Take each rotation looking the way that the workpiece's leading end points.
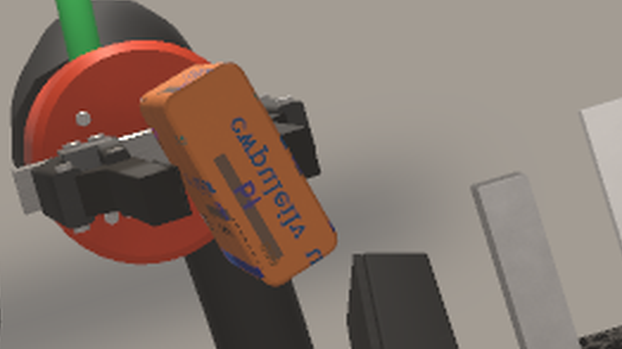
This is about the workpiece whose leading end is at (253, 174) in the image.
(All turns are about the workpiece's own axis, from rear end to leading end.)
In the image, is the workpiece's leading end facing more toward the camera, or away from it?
toward
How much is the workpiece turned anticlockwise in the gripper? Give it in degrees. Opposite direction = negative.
-15
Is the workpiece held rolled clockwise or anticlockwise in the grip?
clockwise
